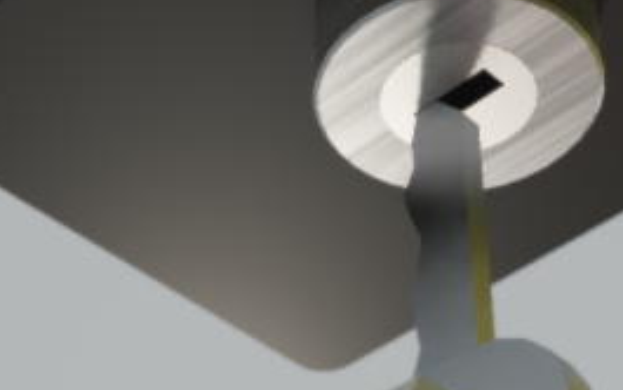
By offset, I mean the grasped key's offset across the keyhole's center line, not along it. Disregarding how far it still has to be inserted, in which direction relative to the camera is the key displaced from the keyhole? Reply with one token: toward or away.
away
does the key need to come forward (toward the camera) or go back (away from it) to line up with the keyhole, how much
forward, 1 mm
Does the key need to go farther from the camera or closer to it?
Closer to the camera, by 1 mm.
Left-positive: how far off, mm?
2 mm
